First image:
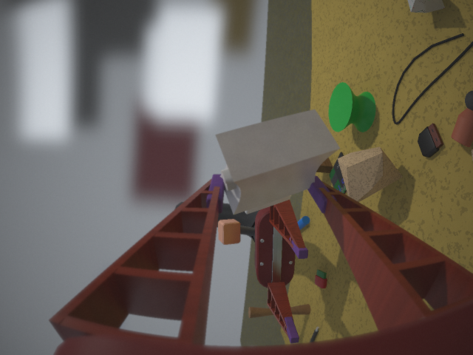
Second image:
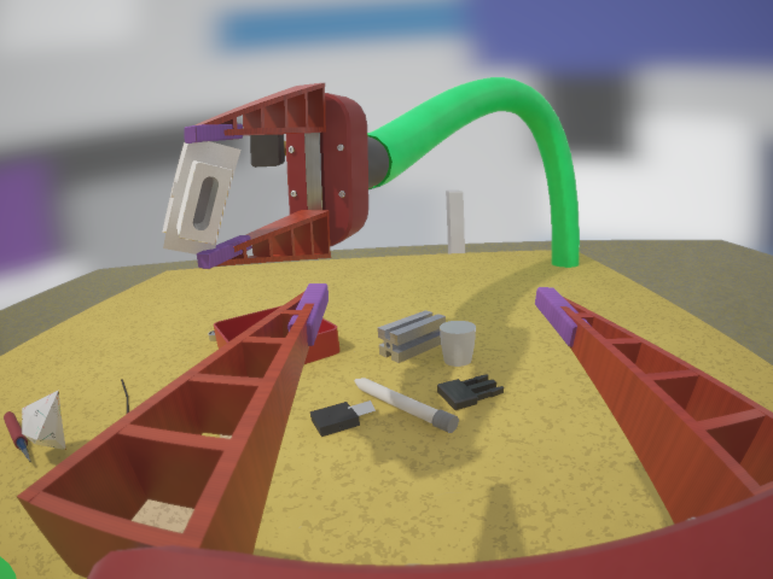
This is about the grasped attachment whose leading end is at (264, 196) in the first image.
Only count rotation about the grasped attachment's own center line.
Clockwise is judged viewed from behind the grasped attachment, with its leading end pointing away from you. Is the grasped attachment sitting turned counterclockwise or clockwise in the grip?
counterclockwise
